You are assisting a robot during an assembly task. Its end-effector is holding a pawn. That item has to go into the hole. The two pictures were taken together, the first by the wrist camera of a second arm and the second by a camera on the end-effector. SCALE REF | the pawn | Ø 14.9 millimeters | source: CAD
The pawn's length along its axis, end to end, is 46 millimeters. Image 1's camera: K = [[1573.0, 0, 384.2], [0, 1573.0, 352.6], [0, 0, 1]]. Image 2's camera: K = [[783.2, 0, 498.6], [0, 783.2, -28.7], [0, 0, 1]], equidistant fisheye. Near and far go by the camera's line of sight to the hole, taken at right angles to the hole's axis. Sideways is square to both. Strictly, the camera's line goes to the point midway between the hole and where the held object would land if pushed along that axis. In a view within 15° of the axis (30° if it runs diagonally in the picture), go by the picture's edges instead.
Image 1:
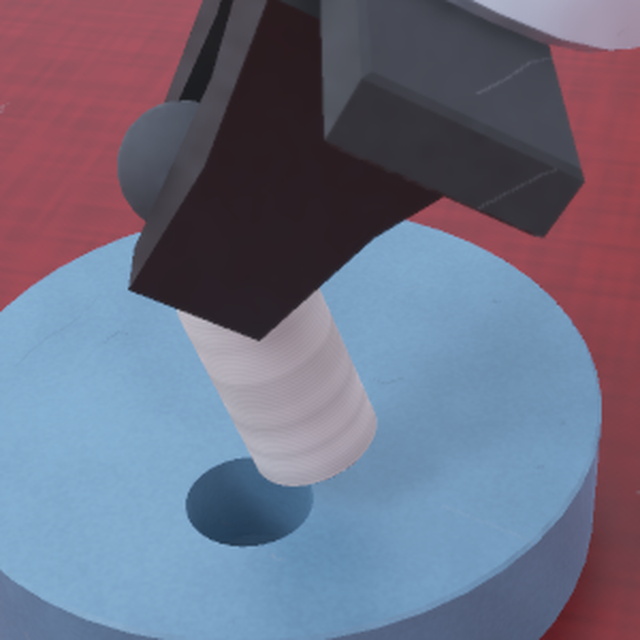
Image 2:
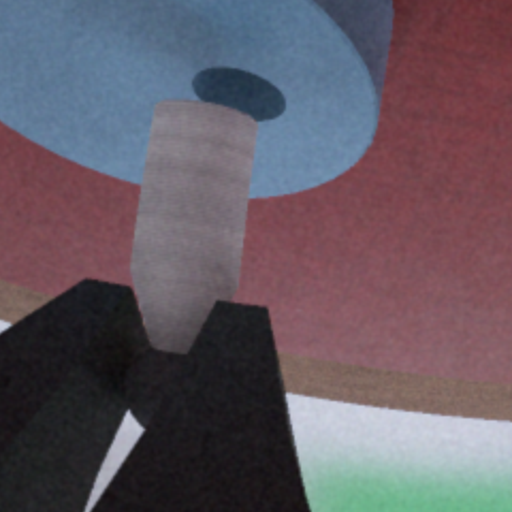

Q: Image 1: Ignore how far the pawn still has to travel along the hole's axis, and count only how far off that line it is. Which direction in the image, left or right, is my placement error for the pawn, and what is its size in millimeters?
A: Right, 8.4 mm

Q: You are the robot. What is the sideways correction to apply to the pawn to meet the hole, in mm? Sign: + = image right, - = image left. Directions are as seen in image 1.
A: -8.4 mm

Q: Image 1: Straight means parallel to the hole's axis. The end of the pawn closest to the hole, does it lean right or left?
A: It leans right.

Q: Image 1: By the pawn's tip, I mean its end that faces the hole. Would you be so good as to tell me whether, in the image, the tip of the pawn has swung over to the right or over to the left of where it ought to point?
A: It has swung 17.1° over to the right.

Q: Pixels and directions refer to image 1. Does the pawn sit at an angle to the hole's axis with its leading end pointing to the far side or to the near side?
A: near side
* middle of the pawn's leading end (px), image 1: [316, 441]
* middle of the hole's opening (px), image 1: [249, 500]
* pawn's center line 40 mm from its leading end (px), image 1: [180, 160]
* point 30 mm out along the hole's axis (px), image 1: [228, 298]
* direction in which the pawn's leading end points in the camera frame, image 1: [0.32, 0.74, 0.60]
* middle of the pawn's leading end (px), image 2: [206, 113]
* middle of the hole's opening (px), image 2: [238, 95]
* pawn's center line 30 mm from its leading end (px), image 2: [179, 326]
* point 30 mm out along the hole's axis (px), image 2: [193, 277]
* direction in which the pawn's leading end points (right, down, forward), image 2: [0.05, -0.91, 0.42]
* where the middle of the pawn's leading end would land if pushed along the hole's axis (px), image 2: [221, 63]
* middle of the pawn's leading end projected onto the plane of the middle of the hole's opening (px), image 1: [320, 495]

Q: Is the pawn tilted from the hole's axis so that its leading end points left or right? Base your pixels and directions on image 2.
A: left

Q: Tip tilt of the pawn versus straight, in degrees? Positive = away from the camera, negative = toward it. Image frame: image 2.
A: -16.0°

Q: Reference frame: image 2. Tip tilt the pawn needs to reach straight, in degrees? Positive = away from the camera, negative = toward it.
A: +16.0°

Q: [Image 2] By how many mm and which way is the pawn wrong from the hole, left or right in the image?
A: 3.8 mm left

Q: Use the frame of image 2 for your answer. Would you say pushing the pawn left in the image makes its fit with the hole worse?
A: Yes
